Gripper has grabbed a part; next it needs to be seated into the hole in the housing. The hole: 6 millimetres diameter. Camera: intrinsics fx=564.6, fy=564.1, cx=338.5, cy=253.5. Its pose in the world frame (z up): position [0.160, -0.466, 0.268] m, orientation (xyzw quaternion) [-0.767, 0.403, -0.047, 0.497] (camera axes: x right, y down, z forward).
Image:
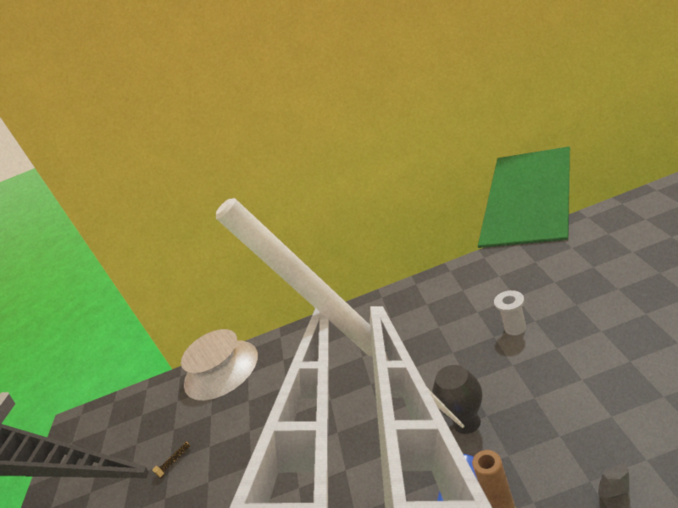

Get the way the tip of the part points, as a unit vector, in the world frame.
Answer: [0.26, -0.25, -0.93]
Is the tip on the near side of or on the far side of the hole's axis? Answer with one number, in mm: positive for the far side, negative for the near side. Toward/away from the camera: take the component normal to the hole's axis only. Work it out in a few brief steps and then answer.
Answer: Tip at [462, 426], hole at [486, 461]
Gap along the axis ≈ 9.8 mm
Pushed straight in, it lands at [468, 443]
Its miss has a component of 22.4 px to the far side
Scale that way ≈ 2.31 px/mm
Offset = 22.4 / 2.31 = 9.7 mm
Final answer: 9.7
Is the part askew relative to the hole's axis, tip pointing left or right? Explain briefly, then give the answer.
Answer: Tip at [462, 426]
50 mm back along its center line: [378, 349]
If it were straight, that would be at [429, 327]
The difference has a component of 55.3 px left
At about 3.04 px/mm, that's 55.3 / 3.04 = 18.2 mm
Its back end leans asin(18.2 / 50) = 21° that way, so its tip points right
Final answer: Right
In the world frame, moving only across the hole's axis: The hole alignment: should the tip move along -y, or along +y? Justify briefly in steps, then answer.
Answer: Move right ≈ 4.1 mm, along [0.75, -0.66, 0.00]
Move to the far side ≈ -9.7 mm, along [0.66, 0.75, 0.00]
y: 4.1 × -0.66 + -9.7 × 0.75 = -10.0 mm
Final answer: -y
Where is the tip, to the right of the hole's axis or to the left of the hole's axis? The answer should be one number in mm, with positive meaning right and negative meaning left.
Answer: -4.1
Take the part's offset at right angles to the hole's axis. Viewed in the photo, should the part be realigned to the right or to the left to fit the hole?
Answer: Right
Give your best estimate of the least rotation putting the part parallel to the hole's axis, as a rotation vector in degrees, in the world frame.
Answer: [15, 16, 0]
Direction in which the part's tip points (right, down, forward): [0.65, 0.64, 0.41]
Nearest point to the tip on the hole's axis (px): [480, 444]
